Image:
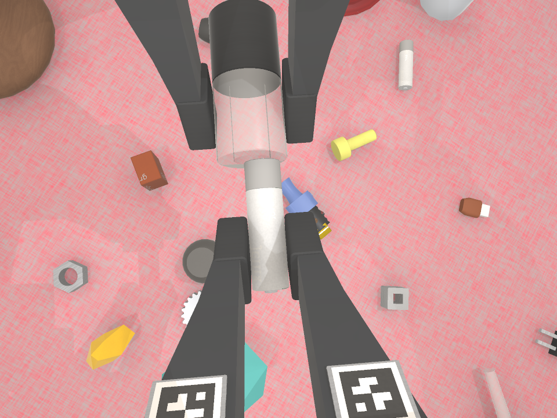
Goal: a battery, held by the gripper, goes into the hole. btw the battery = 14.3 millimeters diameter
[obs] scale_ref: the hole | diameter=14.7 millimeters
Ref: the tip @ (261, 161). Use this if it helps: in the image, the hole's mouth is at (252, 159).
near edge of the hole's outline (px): (251, 154)
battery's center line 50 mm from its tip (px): (270, 289)
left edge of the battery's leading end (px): (243, 162)
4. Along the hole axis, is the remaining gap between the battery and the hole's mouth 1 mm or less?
yes
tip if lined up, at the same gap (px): (252, 162)
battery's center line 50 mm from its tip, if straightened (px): (271, 289)
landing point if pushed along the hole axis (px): (261, 159)
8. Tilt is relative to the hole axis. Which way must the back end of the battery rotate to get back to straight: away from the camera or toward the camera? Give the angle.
Toward the camera, 3°
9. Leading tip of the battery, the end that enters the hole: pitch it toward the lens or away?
Away
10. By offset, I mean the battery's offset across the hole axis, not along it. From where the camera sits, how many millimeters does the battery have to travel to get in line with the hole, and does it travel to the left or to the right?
3.7 mm, to the left
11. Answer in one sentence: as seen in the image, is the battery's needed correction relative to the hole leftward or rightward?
Its needed correction is leftward.
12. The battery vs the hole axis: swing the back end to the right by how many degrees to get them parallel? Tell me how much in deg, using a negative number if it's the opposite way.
0
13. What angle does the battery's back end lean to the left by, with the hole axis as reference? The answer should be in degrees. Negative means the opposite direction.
0
